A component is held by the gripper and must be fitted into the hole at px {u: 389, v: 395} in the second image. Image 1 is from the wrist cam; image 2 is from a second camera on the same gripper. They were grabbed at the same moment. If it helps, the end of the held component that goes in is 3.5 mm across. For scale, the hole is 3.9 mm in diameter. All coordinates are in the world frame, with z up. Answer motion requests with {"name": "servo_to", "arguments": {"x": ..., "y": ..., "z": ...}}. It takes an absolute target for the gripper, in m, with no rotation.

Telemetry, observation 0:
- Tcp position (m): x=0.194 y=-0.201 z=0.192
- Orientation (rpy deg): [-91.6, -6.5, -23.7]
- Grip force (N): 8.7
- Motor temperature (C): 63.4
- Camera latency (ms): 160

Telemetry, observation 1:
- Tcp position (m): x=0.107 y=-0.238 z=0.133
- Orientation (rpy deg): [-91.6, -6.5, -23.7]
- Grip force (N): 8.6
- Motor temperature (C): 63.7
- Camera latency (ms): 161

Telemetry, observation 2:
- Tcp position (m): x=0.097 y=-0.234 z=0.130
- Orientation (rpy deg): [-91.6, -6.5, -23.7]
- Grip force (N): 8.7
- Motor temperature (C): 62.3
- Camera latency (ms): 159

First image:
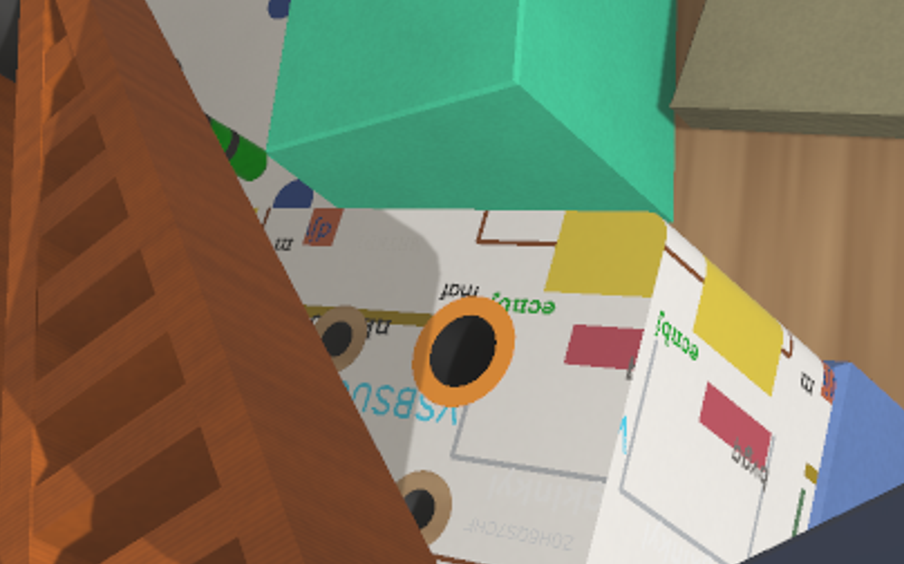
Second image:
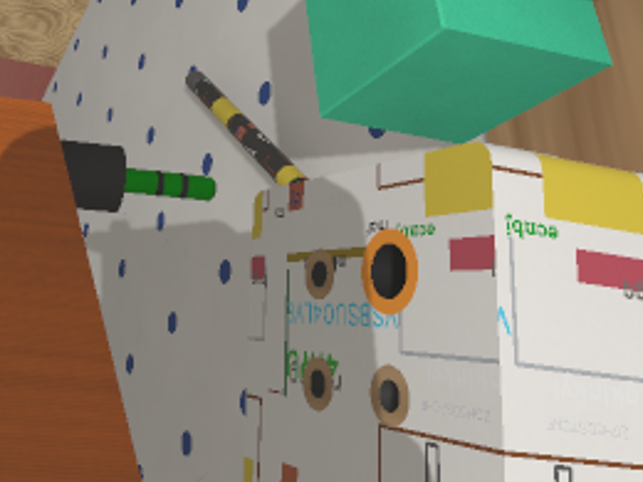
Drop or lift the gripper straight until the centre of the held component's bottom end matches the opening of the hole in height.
{"name": "servo_to", "arguments": {"x": 0.097, "y": -0.234, "z": 0.112}}
